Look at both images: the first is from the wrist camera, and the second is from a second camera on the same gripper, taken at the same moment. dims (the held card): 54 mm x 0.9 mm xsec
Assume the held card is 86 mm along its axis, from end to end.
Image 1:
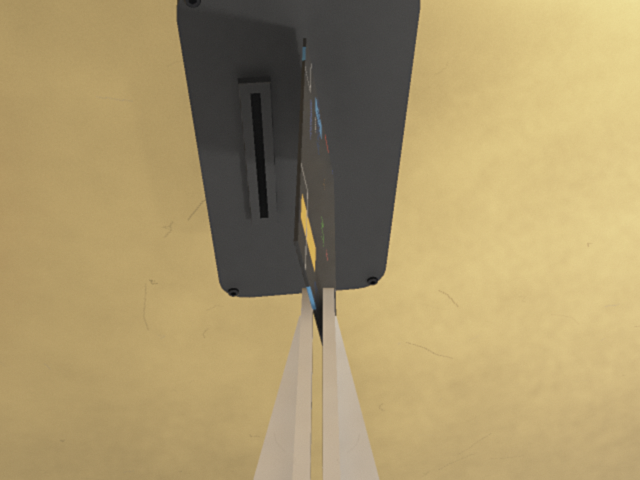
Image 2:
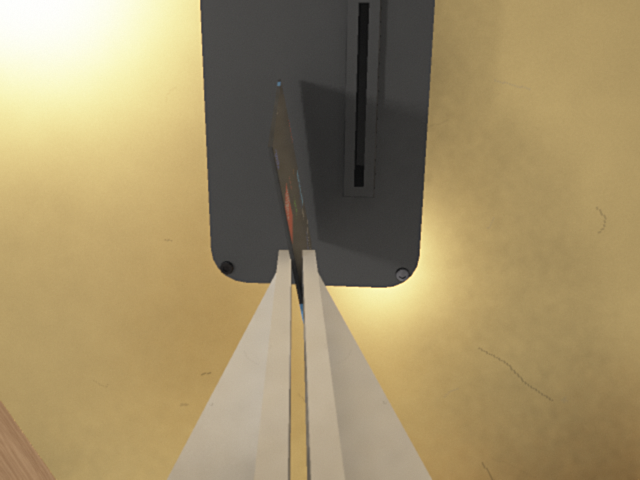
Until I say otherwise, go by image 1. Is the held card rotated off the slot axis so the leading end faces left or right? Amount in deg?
right, 6°
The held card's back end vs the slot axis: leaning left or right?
left
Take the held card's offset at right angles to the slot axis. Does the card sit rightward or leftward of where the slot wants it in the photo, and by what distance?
Rightward, 22 mm
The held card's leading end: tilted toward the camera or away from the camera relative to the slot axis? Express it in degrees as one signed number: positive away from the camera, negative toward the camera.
4
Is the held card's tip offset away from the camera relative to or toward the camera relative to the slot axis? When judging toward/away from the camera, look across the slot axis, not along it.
toward
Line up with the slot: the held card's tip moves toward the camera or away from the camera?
away
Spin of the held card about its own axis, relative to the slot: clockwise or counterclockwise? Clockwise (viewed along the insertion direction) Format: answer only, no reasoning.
counterclockwise
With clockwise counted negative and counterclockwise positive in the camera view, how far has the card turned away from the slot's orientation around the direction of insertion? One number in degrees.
+10°
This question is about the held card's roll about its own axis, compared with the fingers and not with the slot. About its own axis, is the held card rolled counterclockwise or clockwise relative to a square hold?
counterclockwise
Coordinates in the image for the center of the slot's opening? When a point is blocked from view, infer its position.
(260, 161)
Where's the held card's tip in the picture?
(319, 114)
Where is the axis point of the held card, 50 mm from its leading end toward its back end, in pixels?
(319, 219)
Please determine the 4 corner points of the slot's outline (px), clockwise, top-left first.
(250, 93), (260, 92), (268, 217), (260, 218)
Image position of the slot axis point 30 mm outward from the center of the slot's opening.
(265, 223)
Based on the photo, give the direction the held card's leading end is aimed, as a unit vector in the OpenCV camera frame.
[0.01, -0.70, 0.72]
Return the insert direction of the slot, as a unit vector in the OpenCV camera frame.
[-0.10, -0.73, 0.67]
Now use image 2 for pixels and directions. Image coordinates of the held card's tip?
(295, 164)
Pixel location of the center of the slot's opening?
(361, 98)
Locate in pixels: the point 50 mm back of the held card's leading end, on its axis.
(296, 217)
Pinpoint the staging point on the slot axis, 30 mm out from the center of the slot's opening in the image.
(359, 110)
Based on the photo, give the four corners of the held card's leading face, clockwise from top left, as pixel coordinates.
(279, 84), (282, 83), (310, 237), (308, 238)
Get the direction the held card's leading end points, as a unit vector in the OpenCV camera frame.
[-0.02, -0.37, 0.93]
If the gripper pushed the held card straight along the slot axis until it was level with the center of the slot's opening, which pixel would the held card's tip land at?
(296, 162)
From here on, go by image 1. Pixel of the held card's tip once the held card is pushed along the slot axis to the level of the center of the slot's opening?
(318, 109)
